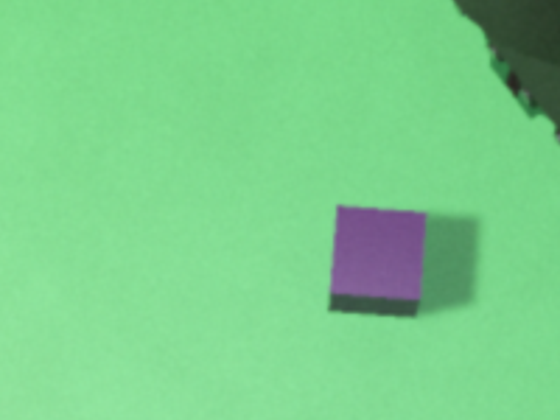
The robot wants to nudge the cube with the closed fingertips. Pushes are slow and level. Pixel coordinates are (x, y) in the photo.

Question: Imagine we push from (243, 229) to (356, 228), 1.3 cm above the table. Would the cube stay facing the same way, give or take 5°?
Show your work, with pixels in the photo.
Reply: In the photo, it goes mostly right.
The center of mass is at (376, 262).
The push's line passes above the center of mass.
Pushing right, above the center of mass, turns it clockwise.
Answer: No
